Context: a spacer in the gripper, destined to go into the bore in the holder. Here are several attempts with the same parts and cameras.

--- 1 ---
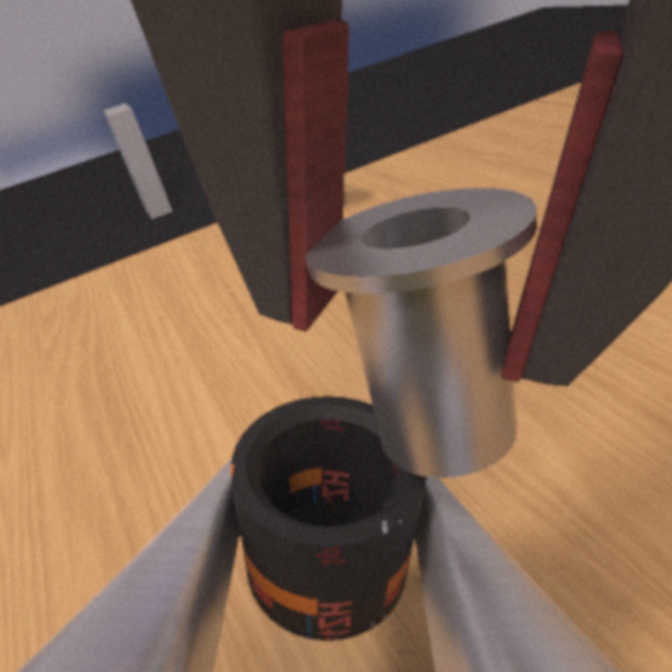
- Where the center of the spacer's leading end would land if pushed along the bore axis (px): (437, 471)

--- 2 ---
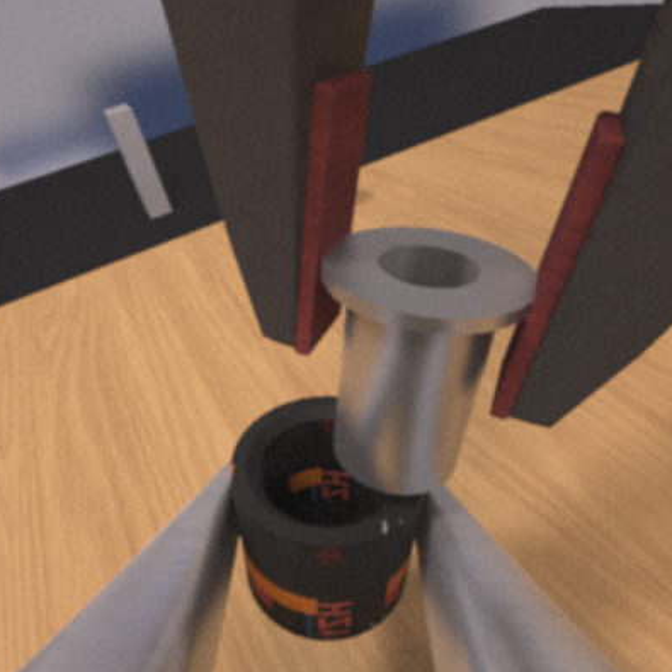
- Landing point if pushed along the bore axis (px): (393, 460)

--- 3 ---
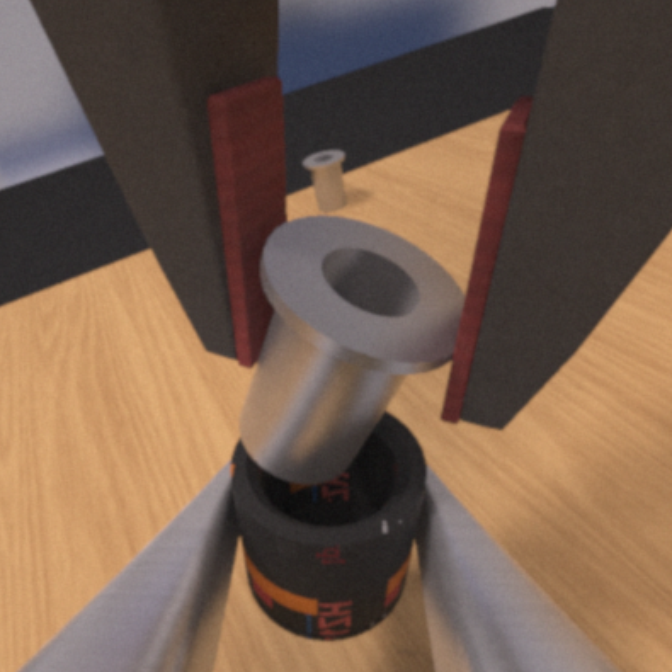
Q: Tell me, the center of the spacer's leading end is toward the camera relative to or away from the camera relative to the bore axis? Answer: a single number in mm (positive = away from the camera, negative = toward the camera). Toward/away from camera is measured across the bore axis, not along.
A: +2.7
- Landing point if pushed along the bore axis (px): (299, 448)

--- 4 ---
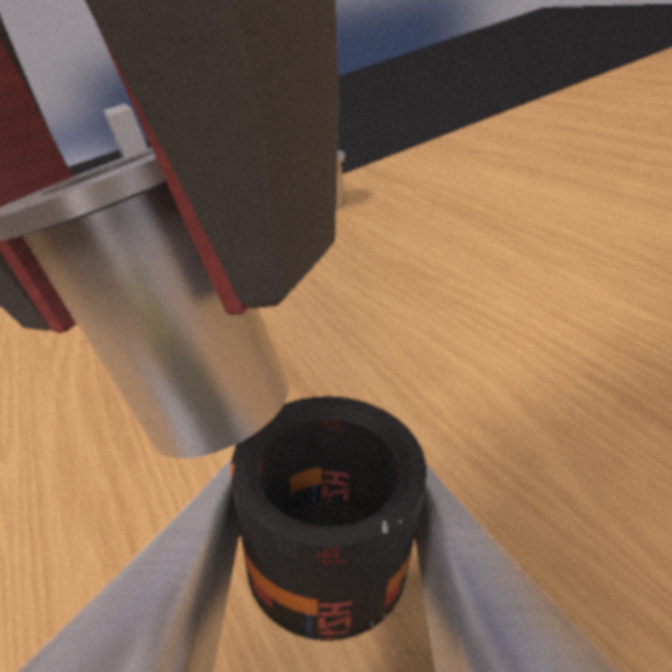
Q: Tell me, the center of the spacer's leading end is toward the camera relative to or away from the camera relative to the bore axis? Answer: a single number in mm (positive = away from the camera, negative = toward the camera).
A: -4.8
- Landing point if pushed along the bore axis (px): (233, 489)

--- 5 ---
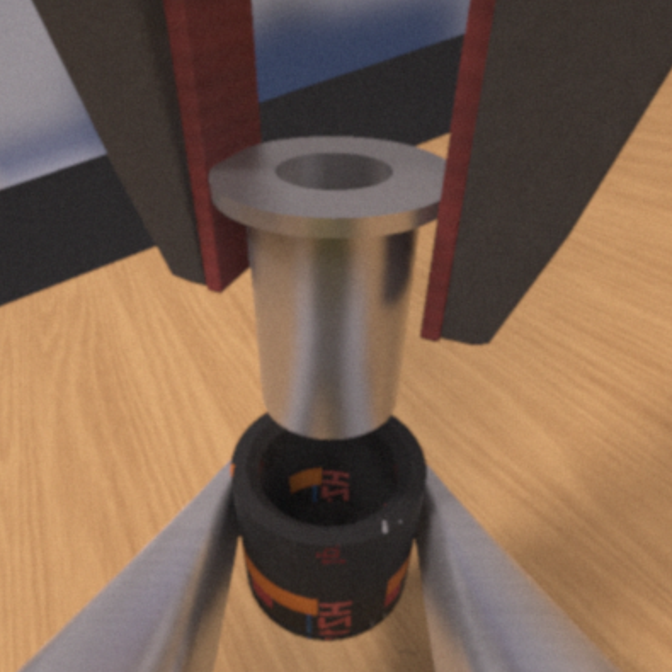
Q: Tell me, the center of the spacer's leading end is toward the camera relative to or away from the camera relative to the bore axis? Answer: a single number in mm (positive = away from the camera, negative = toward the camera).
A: 0.0
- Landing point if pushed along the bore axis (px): (328, 459)

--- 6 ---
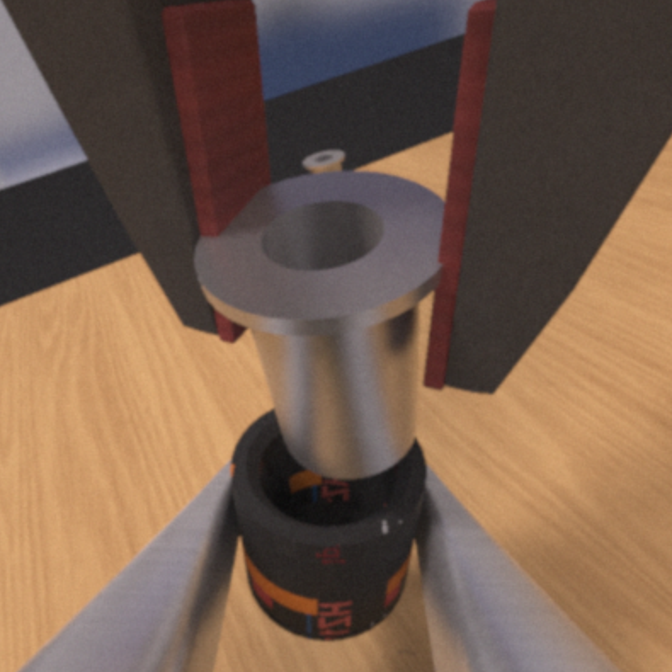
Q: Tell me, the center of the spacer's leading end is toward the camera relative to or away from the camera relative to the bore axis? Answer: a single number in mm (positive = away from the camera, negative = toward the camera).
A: -2.7
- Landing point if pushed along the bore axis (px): (346, 472)

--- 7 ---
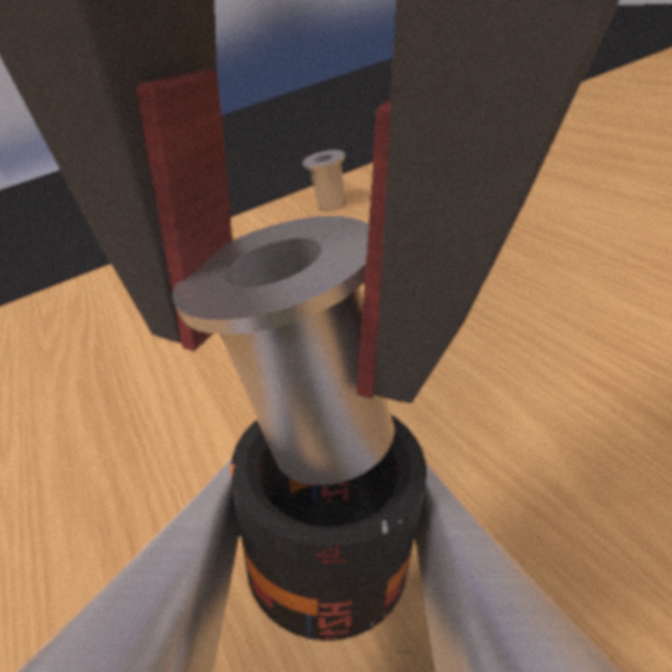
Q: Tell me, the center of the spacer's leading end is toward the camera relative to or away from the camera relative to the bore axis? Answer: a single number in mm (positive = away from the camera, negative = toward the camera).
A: +1.4
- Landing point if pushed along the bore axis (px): (332, 454)

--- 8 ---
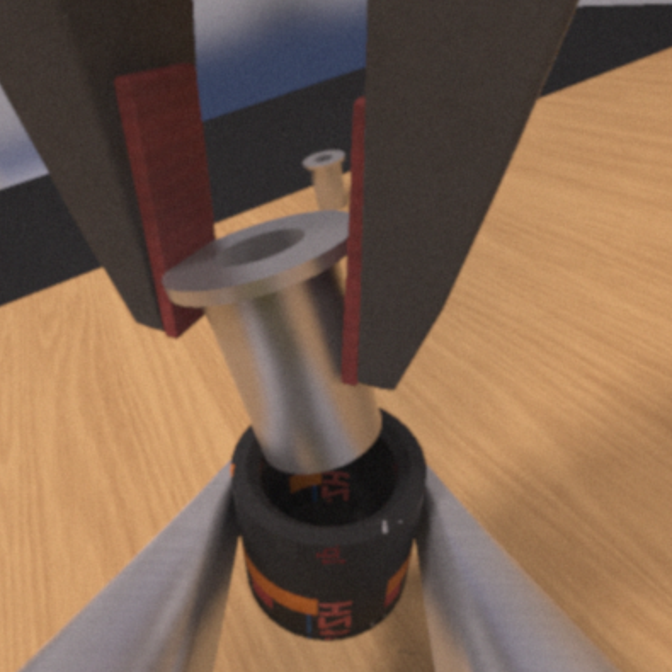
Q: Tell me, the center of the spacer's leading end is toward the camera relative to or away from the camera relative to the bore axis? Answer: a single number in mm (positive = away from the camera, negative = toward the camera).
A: +2.1
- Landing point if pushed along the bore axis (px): (321, 450)
